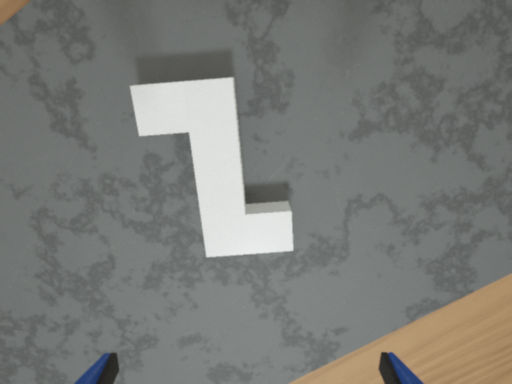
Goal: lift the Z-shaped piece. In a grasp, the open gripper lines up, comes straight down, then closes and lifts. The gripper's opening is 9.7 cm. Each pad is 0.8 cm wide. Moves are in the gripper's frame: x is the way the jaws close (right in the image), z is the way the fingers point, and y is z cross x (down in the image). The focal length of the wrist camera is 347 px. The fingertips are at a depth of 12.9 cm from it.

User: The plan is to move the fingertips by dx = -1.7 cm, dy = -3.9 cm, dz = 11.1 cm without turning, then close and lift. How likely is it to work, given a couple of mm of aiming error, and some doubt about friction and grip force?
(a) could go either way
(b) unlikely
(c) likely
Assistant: c
